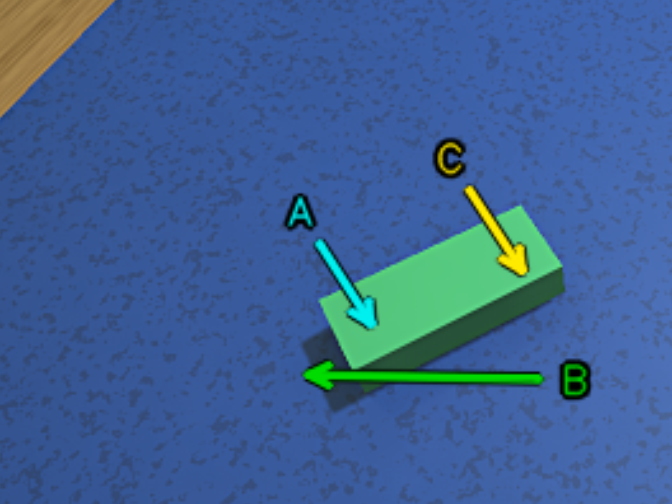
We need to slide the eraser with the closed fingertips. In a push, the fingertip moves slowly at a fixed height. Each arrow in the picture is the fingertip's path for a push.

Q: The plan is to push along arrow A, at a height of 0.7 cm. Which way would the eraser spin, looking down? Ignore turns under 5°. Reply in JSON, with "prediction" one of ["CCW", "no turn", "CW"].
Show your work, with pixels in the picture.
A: The push goes from (319, 243) to (371, 323).
In the picture, it goes mostly down.
The center of mass is at (445, 295).
The push's line passes left of the center of mass.
Pushing down, left of the center of mass, turns it counterclockwise.
Answer: {"prediction": "CCW"}
